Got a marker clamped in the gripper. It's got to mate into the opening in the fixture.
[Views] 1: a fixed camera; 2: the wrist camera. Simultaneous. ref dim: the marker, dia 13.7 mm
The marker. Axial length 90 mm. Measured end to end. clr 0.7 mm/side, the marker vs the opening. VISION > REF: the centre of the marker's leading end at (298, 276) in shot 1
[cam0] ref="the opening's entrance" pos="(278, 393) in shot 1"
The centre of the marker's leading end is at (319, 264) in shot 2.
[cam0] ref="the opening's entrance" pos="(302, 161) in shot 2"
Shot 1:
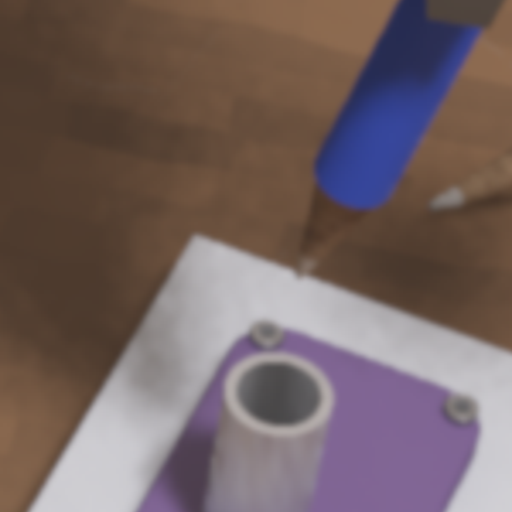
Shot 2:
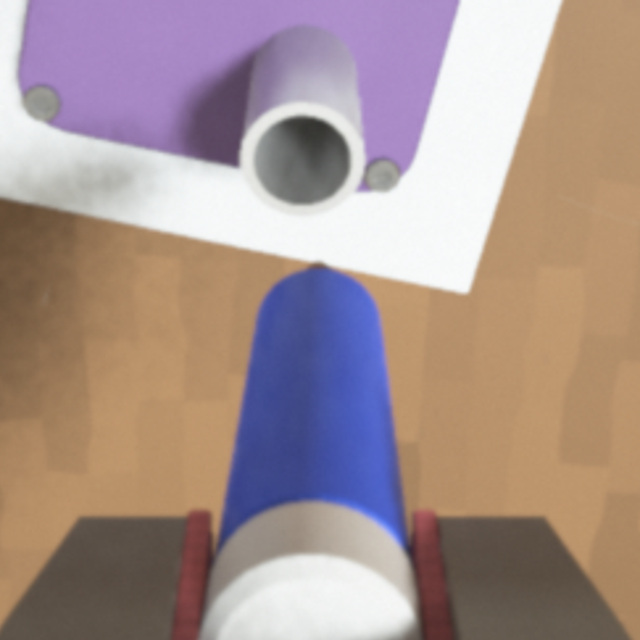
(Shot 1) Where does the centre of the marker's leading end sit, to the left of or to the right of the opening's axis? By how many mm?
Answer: 0 mm
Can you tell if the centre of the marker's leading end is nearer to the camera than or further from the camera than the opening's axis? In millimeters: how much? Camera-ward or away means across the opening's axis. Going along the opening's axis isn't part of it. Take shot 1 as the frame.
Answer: nearer, 2 mm
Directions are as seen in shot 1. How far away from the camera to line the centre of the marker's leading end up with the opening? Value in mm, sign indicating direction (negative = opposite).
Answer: 2
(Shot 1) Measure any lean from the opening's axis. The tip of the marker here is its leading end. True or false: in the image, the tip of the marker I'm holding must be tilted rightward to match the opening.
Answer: True
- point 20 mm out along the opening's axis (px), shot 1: (293, 318)
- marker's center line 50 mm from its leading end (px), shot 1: (405, 78)
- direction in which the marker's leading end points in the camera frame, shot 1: [-0.24, 0.57, 0.78]
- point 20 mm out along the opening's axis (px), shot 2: (301, 217)
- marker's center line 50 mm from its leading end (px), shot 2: (316, 411)
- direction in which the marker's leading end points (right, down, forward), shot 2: [0.01, -0.20, 0.98]
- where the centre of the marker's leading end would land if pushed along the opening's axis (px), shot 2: (318, 163)
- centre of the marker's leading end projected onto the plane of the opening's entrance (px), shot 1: (274, 403)
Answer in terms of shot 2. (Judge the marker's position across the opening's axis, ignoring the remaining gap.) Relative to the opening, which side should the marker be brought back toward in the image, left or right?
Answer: Left
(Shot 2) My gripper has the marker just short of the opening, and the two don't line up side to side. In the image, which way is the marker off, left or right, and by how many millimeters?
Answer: Right, 2 mm
